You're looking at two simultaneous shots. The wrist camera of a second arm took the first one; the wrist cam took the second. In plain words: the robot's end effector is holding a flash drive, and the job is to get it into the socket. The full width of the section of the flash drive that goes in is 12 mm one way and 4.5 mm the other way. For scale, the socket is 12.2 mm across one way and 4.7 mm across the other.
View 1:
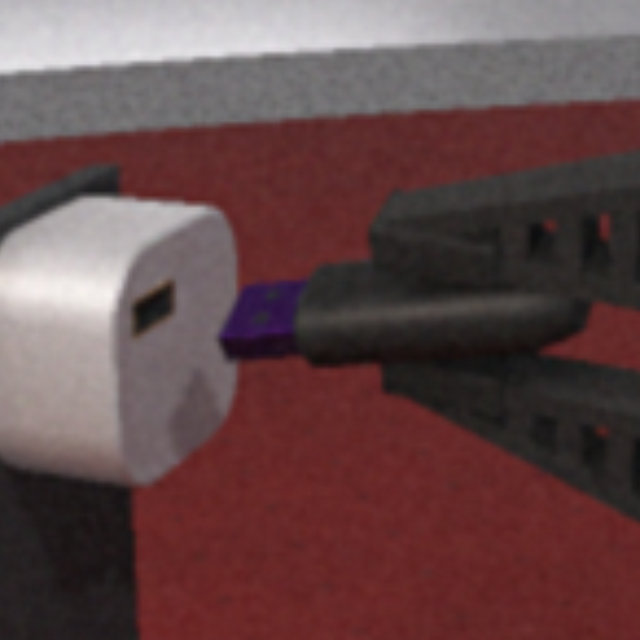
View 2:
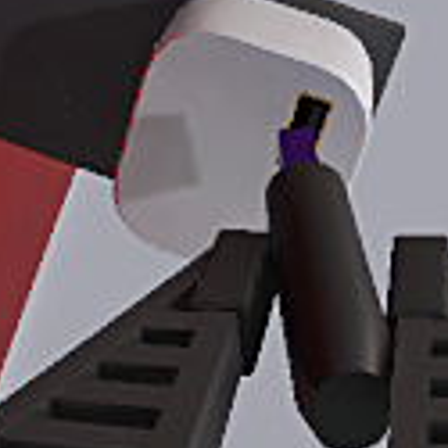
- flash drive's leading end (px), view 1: (234, 323)
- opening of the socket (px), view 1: (153, 308)
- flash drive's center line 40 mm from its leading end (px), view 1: (516, 299)
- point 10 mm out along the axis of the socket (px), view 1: (218, 316)
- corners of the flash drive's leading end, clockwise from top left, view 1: (243, 284), (253, 310), (226, 364), (214, 337)
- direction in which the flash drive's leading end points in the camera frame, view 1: [-0.89, 0.04, 0.45]
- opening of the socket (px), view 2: (303, 133)
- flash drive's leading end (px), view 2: (295, 166)
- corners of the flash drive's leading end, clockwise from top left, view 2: (277, 129), (310, 126), (313, 201), (281, 204)
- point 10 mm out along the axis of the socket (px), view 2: (298, 162)
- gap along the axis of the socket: 12.7 mm
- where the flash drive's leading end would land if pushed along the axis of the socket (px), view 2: (301, 128)
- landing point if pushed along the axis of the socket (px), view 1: (151, 313)
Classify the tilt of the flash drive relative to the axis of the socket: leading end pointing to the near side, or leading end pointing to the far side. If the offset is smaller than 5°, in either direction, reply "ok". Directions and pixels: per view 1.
ok
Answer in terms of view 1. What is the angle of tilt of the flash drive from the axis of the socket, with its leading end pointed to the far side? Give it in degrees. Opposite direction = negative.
+2.9
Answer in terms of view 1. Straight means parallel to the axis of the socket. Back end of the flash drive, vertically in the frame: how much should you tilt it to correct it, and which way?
10.9°, down
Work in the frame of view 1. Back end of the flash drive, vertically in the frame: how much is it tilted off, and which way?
10.9°, up
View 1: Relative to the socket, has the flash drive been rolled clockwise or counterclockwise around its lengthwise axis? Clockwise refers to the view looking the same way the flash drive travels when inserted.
counterclockwise
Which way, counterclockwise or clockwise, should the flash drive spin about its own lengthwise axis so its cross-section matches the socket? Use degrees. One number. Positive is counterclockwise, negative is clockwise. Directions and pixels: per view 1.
-20.5
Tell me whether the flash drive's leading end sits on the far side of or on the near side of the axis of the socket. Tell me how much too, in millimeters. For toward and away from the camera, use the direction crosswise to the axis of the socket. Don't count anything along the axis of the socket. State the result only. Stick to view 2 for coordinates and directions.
near side, 0.8 mm
